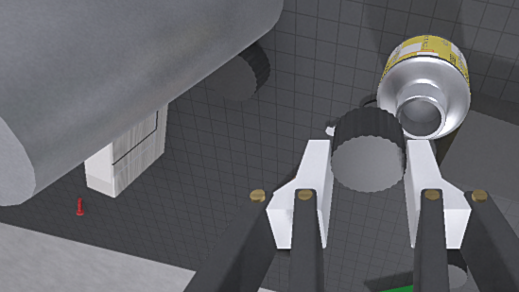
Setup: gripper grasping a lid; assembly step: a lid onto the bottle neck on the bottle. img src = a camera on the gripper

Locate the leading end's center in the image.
(368, 135)

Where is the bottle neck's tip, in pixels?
(420, 119)

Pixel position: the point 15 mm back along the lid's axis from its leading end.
(368, 158)

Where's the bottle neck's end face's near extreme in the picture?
(426, 97)

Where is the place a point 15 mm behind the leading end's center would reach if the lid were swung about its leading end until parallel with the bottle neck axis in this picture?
(362, 156)

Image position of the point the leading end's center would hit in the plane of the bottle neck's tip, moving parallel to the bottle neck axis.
(372, 123)

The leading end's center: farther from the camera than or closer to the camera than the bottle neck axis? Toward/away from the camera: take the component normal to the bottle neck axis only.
Farther

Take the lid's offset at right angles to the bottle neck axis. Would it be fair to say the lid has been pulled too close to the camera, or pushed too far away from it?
pushed

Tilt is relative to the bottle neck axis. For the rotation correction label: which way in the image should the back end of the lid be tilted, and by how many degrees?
Left, 11°

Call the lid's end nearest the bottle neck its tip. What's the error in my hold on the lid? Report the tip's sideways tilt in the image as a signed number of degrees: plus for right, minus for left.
-11°

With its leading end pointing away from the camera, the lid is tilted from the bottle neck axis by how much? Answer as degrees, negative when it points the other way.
-3

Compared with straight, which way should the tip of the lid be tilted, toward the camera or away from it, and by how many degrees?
Away from the camera, 3°
